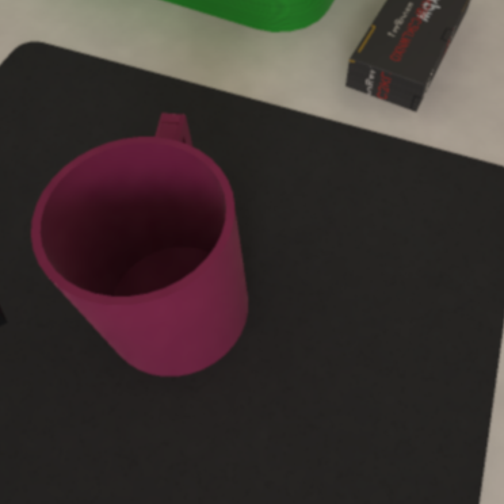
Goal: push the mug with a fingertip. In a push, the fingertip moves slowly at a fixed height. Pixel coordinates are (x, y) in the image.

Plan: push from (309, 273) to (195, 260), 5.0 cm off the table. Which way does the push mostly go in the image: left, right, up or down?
left

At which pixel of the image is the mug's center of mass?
(165, 263)

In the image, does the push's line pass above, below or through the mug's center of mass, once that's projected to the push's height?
Through it

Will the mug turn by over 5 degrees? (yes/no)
no
